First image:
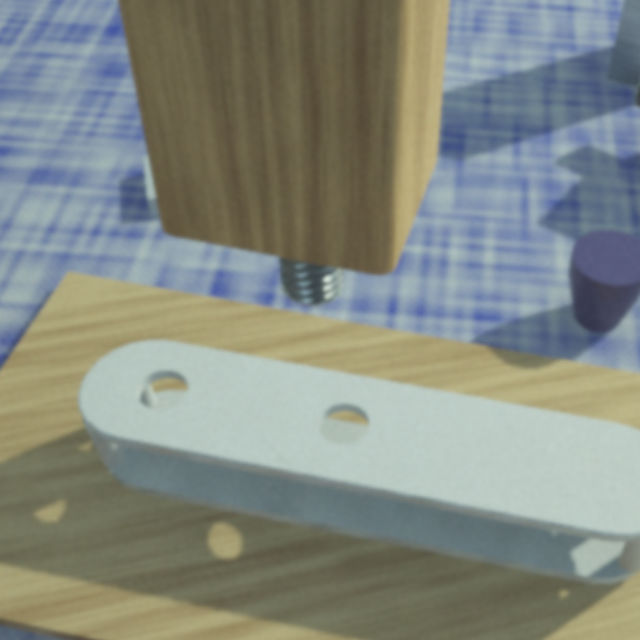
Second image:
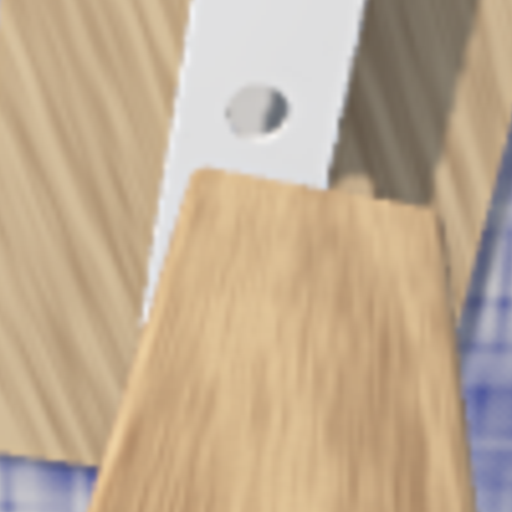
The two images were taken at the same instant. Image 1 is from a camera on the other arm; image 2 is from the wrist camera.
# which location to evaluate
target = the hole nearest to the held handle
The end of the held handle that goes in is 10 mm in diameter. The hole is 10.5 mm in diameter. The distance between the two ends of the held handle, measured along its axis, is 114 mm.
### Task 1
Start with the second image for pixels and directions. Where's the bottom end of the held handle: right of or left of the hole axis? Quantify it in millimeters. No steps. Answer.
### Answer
Right, 5.5 mm

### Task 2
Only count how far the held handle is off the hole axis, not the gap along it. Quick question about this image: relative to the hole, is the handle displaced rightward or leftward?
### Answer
It's displaced rightward.

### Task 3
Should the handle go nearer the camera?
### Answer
Yes

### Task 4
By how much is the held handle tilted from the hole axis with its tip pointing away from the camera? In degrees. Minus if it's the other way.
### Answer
3

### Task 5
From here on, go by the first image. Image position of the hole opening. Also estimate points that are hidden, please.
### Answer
(343, 423)

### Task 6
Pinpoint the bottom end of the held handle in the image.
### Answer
(312, 287)

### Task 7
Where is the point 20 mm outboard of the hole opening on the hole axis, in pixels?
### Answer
(338, 356)

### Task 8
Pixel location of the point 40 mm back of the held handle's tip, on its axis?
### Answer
(301, 26)

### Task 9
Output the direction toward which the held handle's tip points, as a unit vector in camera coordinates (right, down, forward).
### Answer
[-0.08, 0.65, 0.76]

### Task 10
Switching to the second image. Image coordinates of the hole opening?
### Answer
(257, 113)

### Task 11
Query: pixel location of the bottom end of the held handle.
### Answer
(301, 243)

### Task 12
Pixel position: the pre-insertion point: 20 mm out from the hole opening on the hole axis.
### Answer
(259, 163)

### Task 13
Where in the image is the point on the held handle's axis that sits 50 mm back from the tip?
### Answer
(280, 449)

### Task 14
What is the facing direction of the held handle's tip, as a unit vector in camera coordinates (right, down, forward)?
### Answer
[0.09, -0.34, 0.94]

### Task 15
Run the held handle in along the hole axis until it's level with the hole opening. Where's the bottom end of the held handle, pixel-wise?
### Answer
(291, 125)

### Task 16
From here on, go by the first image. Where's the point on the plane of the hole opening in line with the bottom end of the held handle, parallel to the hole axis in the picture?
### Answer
(330, 445)

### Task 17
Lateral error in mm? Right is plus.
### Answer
-3.1 mm
